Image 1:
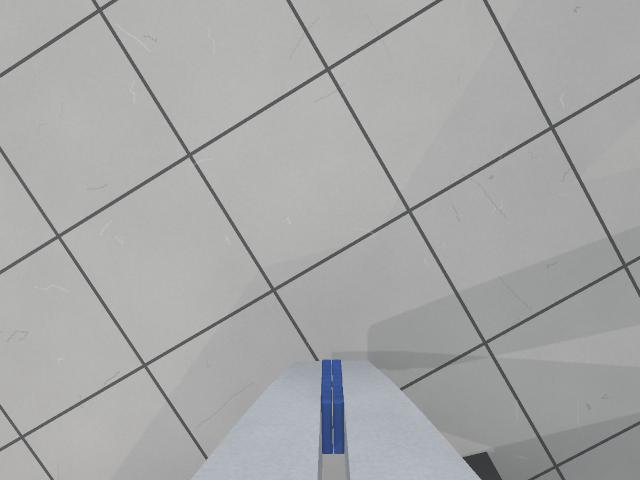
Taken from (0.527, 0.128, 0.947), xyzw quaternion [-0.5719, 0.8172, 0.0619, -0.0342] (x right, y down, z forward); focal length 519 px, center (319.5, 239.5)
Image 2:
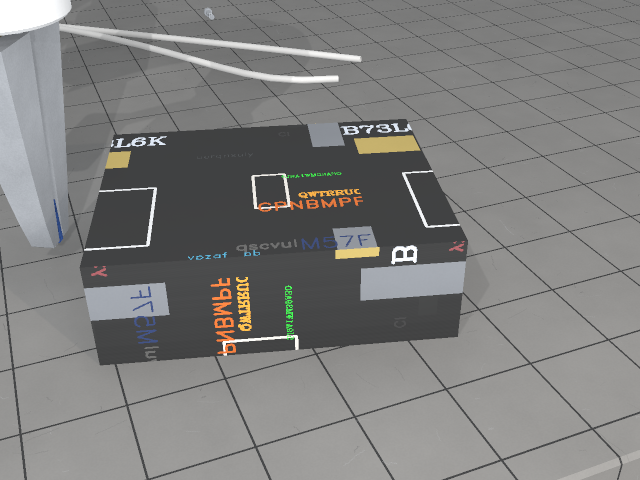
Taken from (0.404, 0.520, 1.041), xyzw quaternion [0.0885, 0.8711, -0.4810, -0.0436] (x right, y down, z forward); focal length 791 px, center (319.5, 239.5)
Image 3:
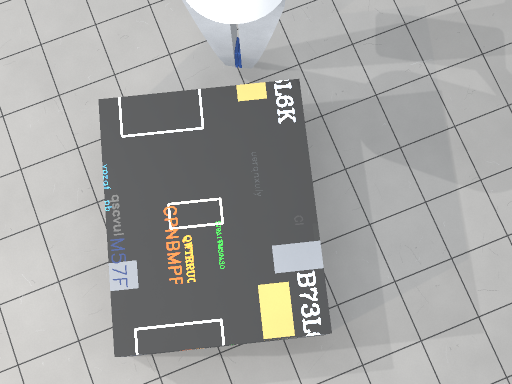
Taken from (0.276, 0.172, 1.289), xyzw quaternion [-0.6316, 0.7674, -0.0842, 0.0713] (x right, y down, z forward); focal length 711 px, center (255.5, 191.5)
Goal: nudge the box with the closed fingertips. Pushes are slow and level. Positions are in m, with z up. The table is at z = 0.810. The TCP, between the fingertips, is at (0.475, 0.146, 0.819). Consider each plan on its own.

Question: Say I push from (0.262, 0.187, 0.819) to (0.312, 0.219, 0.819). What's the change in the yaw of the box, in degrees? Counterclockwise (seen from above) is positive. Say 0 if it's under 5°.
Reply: -19

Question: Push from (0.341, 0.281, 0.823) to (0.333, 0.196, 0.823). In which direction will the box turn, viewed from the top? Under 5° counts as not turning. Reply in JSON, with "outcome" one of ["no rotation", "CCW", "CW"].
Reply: {"outcome": "CCW"}

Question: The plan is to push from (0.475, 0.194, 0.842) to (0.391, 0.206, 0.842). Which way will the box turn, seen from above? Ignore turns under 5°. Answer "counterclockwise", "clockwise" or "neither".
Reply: counterclockwise

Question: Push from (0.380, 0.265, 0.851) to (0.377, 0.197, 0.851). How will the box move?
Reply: It slides, and turns clockwise by about 15° (seen from above).

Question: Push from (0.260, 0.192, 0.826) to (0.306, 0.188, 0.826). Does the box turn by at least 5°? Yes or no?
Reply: No

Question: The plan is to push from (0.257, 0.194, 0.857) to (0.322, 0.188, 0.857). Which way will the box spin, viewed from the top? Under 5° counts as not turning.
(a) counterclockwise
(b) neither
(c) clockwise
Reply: b

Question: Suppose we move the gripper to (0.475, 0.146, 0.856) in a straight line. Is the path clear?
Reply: Yes

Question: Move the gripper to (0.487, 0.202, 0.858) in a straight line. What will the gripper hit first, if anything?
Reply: Nothing
